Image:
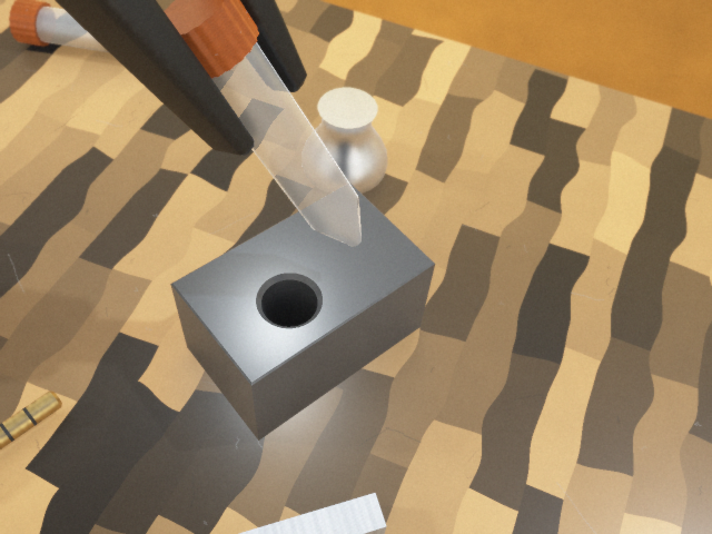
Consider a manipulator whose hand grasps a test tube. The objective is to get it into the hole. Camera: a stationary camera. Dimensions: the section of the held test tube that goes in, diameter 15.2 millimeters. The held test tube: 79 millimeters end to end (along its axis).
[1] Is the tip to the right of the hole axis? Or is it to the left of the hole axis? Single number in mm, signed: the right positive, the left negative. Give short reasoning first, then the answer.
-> Tip at (355, 241), hole at (289, 300)
Gap along the axis ≈ 16.5 mm
Pushed straight in, it lands at (352, 275)
Its miss has a component of 62.5 px to the right
Scale that way ≈ 3.39 px/mm
Offset = 62.5 / 3.39 = 18.4 mm
Final answer: 18.4

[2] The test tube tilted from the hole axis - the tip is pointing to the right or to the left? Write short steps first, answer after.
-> Tip at (355, 241)
50 mm back along its center line: (264, 112)
If it were straight, that would be at (367, 105)
The difference has a component of 103.6 px to the left
At about 4.33 px/mm, that's 103.6 / 4.33 = 23.9 mm
Its back end leans asin(23.9 / 50) = 29° that way, so its tip points to the right
Final answer: right

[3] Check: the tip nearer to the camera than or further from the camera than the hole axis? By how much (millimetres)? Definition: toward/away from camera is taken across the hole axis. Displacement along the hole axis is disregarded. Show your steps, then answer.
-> Tip at (355, 241), hole at (289, 300)
Gap along the axis ≈ 16.5 mm
Pushed straight in, it lands at (352, 275)
Its miss has a component of 26.6 px further from the camera
Scale that way ≈ 2.79 px/mm
Offset = 26.6 / 2.79 = 9.5 mm
Final answer: further, 9.5 mm

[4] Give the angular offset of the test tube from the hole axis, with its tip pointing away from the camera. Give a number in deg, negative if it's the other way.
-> -5
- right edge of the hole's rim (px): (317, 300)
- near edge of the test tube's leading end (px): (355, 246)
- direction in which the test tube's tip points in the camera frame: [0.43, 0.59, 0.68]
